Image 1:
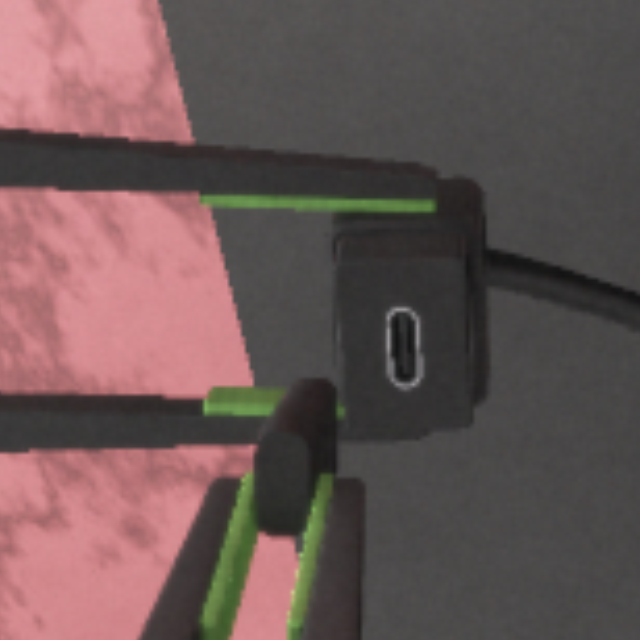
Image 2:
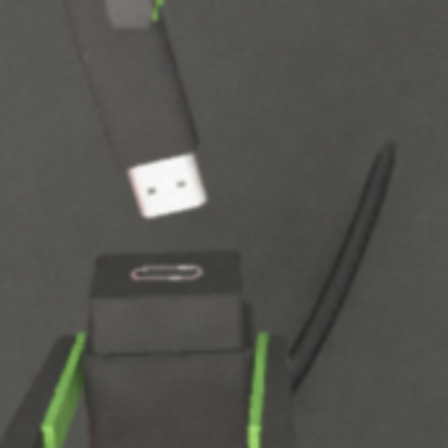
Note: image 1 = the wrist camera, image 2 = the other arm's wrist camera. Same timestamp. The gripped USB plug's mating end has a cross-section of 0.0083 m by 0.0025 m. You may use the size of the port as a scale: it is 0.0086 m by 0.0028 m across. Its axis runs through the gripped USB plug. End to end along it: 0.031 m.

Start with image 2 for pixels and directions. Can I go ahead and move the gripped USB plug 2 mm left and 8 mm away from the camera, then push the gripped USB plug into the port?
No. Tilt the gripped USB plug's rear end 13 degrees right, pivoting on its leading end. Turn it 3 degrees counterclockwise, as seen from its rear end. Then make that move, and slide it straight in.
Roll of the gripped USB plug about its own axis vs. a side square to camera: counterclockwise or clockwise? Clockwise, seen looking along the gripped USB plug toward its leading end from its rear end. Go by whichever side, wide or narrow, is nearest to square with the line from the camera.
clockwise
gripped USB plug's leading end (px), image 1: (321, 415)
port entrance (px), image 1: (403, 347)
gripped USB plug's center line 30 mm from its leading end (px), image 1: (282, 483)
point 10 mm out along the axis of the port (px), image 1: (398, 385)
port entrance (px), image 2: (166, 273)
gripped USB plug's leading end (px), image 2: (174, 208)
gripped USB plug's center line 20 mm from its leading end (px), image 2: (125, 53)
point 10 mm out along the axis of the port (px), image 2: (162, 203)
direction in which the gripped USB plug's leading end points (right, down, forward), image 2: [0.23, 0.86, 0.46]
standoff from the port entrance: 13 mm
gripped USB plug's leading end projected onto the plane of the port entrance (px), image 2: (179, 299)
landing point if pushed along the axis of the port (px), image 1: (332, 366)
